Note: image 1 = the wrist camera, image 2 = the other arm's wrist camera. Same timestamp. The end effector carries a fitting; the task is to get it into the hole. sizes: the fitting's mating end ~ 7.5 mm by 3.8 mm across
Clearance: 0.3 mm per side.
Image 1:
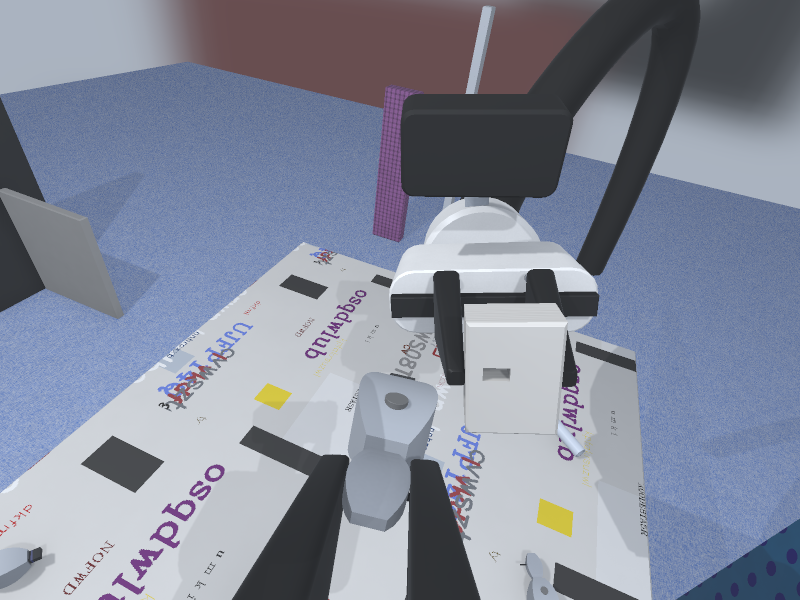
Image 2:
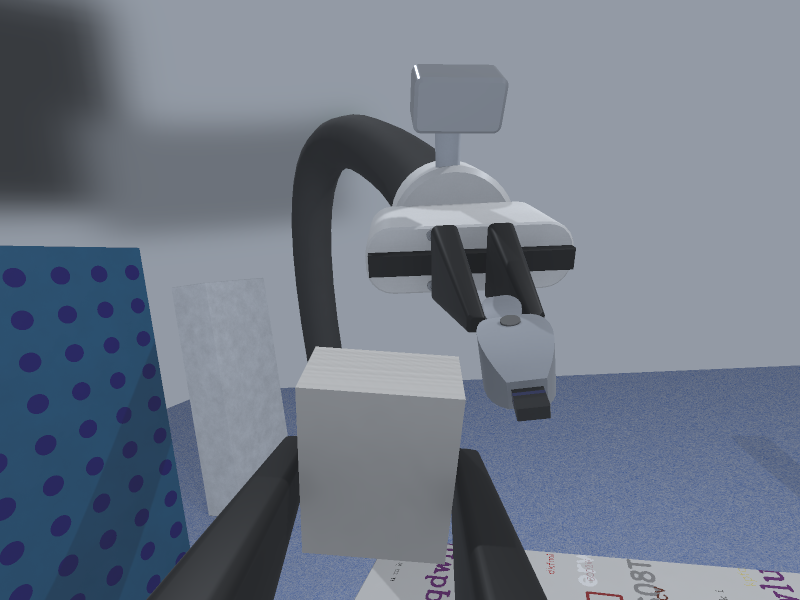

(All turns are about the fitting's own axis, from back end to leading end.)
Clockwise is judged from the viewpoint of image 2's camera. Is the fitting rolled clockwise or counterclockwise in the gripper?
Counterclockwise

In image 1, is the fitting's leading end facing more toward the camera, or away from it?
Away
